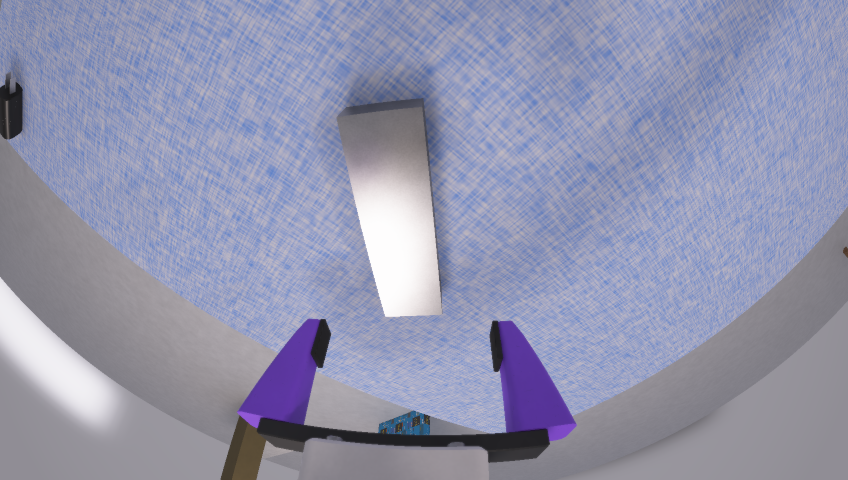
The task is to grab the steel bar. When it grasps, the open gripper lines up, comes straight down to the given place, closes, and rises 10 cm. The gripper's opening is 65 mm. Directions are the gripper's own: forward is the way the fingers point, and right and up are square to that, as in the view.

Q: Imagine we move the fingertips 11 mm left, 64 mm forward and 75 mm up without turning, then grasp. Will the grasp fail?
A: Yes.

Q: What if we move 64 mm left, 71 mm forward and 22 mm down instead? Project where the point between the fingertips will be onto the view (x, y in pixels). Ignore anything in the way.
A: (316, 255)

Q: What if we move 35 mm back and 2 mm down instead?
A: (402, 411)
